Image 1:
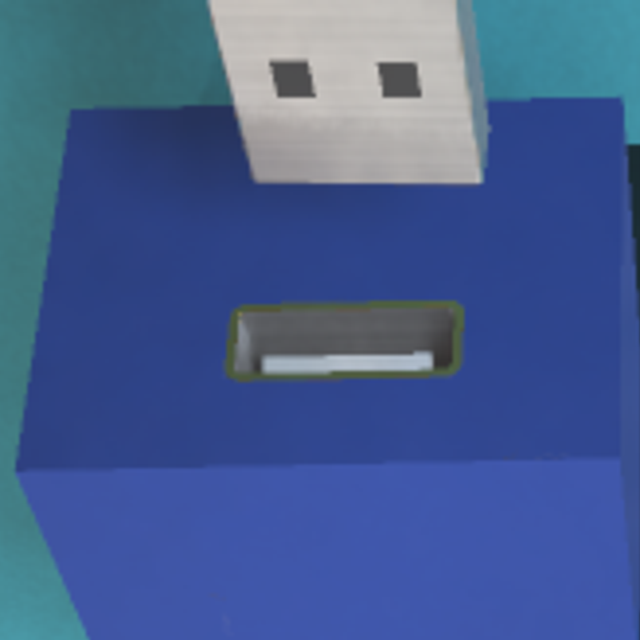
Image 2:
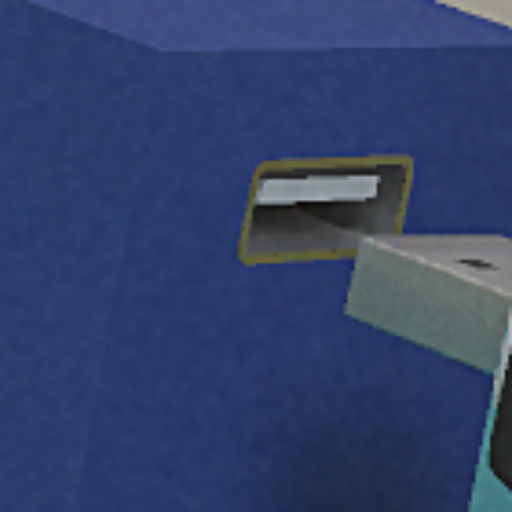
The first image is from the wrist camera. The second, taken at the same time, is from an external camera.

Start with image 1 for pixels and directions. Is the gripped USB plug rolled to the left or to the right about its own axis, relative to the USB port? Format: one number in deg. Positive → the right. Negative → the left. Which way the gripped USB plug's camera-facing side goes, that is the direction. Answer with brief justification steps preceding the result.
Across its tip, its midline runs from (257, 155) to (487, 158)
Matched to the USB port, that would run from (257, 159) to (487, 154)
So it's rolled about 3° to the left
So: -3
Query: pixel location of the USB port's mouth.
(345, 340)
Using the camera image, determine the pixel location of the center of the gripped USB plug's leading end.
(372, 156)
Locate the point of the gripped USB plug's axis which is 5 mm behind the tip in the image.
(353, 62)
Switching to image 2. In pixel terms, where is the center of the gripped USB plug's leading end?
(422, 274)
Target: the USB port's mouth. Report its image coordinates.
(327, 208)
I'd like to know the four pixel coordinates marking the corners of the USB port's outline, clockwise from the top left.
(260, 170), (408, 163), (392, 245), (243, 255)
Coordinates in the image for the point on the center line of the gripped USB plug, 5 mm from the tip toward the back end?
(490, 301)
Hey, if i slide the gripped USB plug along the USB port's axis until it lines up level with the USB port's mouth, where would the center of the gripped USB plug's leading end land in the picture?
(283, 220)
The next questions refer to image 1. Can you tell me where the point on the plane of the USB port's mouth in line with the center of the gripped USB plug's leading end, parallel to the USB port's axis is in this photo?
(407, 332)
